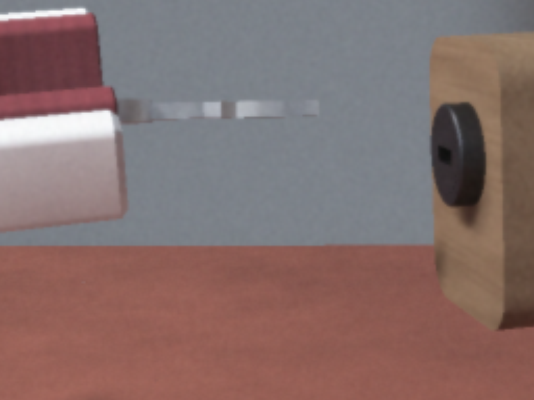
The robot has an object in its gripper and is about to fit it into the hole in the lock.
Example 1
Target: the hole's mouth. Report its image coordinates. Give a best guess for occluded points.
x=445, y=155

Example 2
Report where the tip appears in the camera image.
x=317, y=108

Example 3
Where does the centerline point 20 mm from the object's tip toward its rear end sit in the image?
x=202, y=110

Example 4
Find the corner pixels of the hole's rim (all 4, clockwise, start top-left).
x=438, y=144, x=451, y=150, x=452, y=166, x=438, y=160

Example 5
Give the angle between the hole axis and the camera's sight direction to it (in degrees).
73

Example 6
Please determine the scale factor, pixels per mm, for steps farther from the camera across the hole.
1.6

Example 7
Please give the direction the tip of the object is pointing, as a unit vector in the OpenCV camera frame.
[0.98, -0.04, 0.20]

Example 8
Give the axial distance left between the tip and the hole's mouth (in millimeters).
23.6

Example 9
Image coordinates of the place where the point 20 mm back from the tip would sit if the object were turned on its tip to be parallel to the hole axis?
x=203, y=115

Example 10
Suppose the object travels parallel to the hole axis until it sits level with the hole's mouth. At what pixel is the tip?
x=447, y=100

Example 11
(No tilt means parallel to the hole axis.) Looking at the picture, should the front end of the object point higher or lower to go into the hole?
higher

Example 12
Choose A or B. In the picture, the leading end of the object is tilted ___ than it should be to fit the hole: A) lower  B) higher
A

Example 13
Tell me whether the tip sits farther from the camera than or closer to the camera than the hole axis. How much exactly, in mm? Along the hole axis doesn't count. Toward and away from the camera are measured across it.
3.5 mm closer

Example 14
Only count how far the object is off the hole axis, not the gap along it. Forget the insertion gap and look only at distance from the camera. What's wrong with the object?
Too close to the camera.

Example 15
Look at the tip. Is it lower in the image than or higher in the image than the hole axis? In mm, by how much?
9.9 mm higher

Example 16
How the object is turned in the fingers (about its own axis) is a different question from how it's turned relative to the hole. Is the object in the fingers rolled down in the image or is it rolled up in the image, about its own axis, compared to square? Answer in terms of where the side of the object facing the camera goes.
Up

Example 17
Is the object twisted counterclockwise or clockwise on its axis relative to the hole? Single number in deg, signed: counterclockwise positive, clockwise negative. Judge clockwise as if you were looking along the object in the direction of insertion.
7
